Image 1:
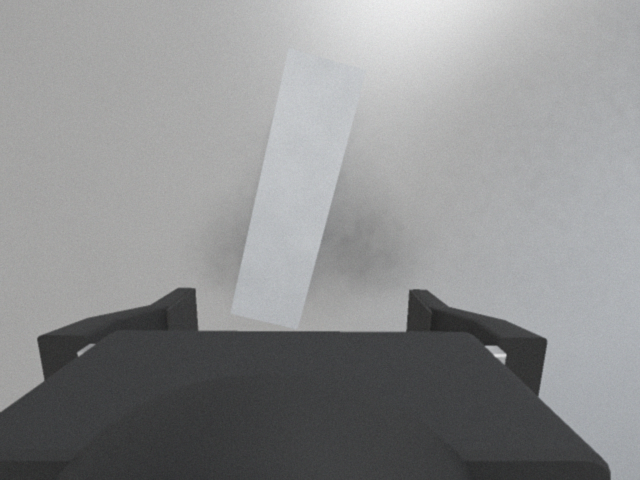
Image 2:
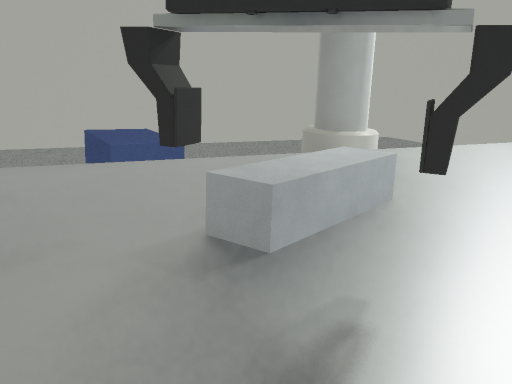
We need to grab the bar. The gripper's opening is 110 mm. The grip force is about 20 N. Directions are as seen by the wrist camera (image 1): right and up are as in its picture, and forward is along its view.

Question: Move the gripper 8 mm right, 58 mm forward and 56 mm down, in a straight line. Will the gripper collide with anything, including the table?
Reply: Yes
